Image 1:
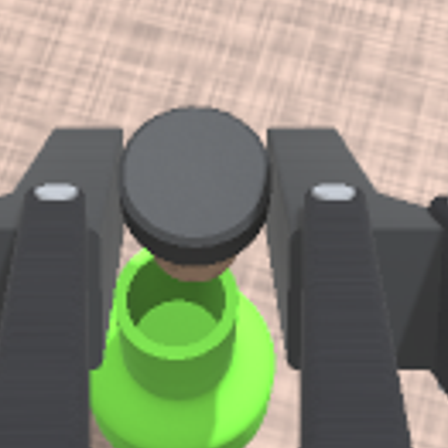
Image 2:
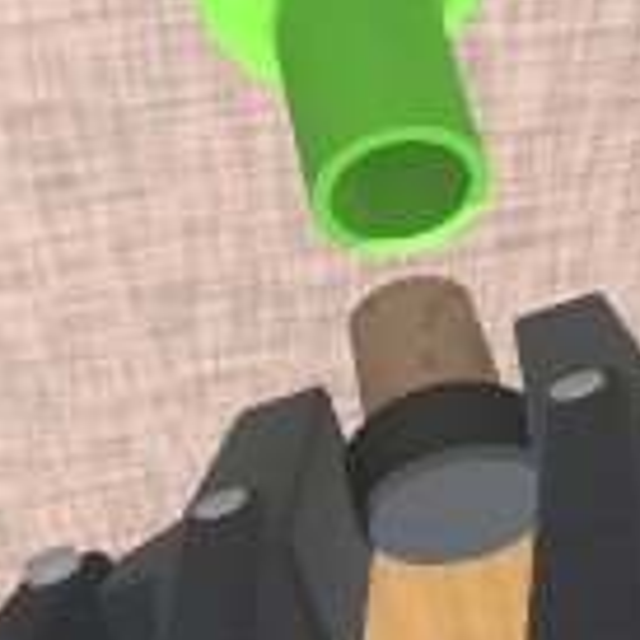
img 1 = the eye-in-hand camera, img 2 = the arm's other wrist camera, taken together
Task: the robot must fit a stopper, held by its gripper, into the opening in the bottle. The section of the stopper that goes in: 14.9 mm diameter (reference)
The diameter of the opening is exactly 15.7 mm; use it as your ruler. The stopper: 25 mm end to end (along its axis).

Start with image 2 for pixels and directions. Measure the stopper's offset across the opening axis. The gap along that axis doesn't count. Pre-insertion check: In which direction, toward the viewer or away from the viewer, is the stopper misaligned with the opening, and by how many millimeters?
Away from the viewer, 5.5 mm
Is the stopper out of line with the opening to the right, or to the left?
left
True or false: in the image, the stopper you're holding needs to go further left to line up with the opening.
False
